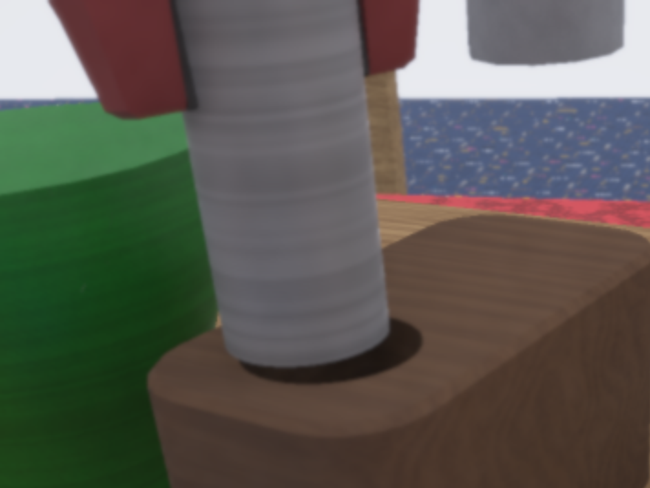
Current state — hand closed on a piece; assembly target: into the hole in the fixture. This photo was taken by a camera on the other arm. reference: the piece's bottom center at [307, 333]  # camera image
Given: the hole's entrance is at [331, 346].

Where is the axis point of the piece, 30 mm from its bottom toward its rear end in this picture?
[266, 46]

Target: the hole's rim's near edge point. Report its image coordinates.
[337, 382]

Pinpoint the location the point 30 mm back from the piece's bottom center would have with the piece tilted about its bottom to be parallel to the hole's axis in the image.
[266, 46]

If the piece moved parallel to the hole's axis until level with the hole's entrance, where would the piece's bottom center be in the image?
[309, 345]

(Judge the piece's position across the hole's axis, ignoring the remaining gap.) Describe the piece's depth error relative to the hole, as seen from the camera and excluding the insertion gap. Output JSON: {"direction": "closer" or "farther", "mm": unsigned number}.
{"direction": "farther", "mm": 1.3}

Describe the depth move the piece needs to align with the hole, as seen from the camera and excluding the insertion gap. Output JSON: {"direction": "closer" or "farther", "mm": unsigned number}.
{"direction": "closer", "mm": 1.3}

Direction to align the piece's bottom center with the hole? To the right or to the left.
Right

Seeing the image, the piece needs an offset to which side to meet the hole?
The right

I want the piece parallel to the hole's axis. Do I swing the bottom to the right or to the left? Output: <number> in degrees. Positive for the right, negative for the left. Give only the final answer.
0
